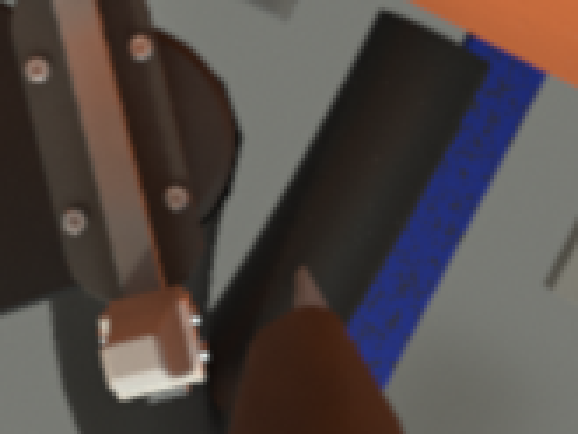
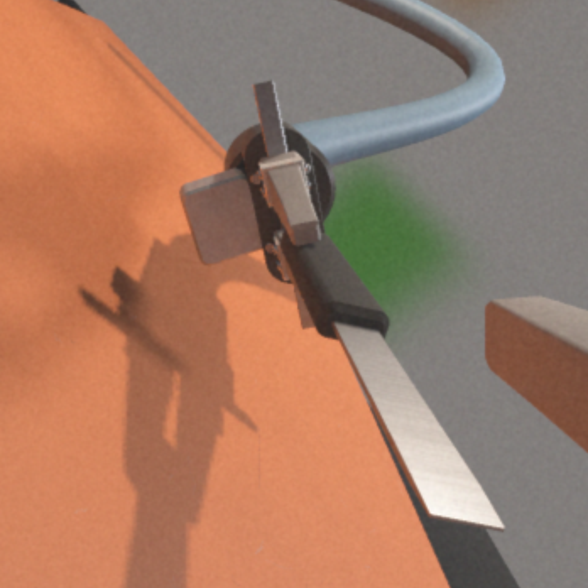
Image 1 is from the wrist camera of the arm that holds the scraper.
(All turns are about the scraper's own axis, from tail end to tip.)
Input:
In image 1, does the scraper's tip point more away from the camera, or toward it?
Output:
away
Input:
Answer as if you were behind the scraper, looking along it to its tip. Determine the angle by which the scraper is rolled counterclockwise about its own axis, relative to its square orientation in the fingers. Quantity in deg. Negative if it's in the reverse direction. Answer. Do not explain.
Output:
26
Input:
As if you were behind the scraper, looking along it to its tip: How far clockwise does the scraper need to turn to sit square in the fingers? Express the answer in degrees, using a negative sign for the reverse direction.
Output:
26
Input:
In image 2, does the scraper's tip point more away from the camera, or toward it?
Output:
toward
